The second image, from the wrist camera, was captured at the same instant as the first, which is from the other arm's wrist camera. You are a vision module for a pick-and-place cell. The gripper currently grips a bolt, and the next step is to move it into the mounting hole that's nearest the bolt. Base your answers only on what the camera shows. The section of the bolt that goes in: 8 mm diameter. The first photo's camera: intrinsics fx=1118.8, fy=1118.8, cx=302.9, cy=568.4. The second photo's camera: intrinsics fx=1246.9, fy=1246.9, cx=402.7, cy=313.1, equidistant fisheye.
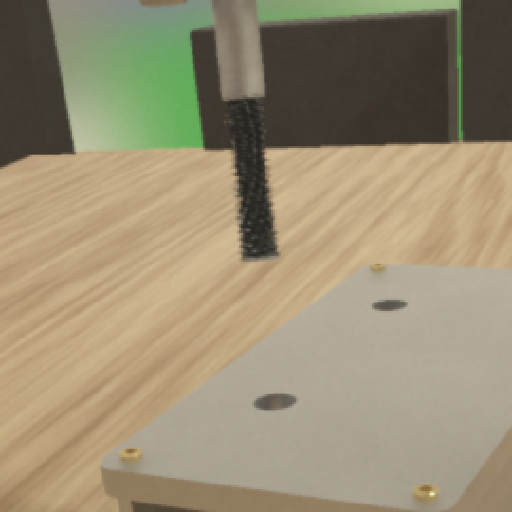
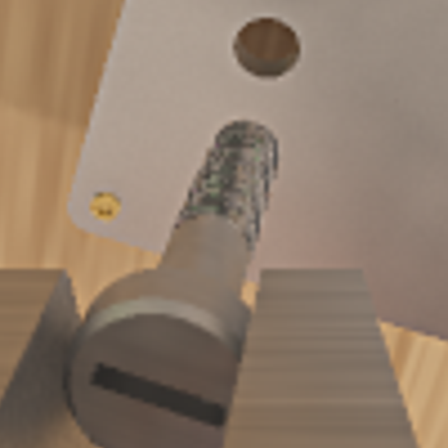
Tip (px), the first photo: (260, 259)
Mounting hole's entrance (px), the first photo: (274, 401)
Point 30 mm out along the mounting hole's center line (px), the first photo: (259, 252)
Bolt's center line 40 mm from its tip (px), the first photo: (236, 25)
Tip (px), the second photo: (245, 151)
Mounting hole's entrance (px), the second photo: (266, 48)
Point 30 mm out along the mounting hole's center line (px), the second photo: (244, 156)
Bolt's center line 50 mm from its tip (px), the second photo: (167, 370)
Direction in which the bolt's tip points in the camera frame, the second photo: [0.01, -0.45, 0.89]
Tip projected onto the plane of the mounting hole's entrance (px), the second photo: (266, 48)
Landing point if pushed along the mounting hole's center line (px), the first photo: (274, 401)

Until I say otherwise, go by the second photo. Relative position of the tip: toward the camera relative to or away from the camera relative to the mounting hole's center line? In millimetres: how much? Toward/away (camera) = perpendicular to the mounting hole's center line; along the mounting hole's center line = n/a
0.0 mm

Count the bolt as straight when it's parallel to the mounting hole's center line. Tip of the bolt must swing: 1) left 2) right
1

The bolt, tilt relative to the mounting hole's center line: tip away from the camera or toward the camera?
Away

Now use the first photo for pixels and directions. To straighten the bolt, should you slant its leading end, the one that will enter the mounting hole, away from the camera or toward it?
away

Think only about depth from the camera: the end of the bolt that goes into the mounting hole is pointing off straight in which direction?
Toward the camera
